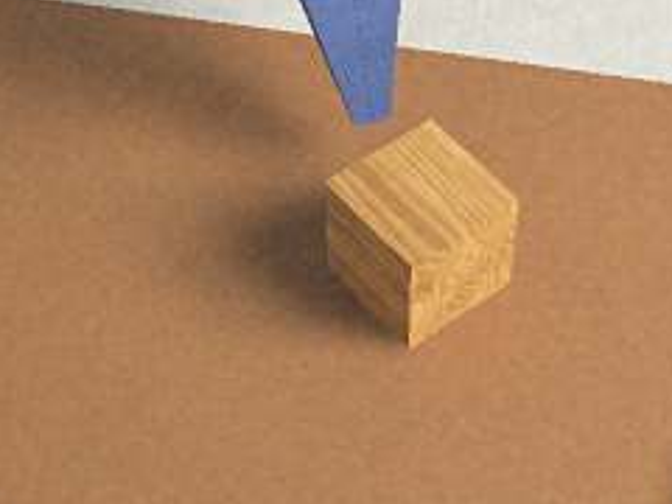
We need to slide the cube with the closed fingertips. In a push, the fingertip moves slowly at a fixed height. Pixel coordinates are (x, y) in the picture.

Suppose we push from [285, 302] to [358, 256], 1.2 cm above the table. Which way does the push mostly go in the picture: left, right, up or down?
right

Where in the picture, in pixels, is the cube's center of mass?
[419, 233]

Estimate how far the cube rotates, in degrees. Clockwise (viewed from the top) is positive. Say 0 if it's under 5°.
33
